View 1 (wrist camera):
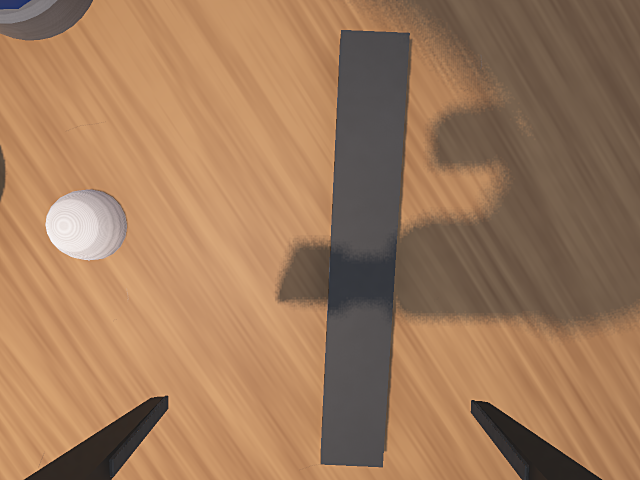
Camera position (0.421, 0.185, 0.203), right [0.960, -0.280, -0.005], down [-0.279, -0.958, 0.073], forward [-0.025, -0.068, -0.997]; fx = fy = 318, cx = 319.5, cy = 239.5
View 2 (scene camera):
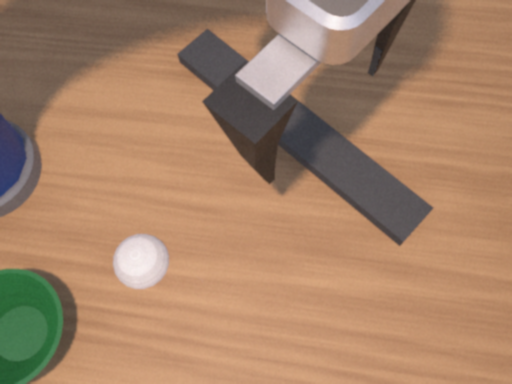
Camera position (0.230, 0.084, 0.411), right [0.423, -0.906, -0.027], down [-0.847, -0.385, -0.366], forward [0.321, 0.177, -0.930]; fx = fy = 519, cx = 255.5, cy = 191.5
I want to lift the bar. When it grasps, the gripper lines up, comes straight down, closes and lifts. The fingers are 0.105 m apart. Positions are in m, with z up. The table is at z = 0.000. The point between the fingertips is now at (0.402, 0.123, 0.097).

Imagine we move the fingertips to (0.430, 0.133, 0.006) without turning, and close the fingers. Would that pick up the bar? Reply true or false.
true

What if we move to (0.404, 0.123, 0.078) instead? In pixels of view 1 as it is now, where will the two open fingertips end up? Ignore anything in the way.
(195, 373) and (452, 376)

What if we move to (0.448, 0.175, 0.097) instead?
(248, 220) and (563, 223)
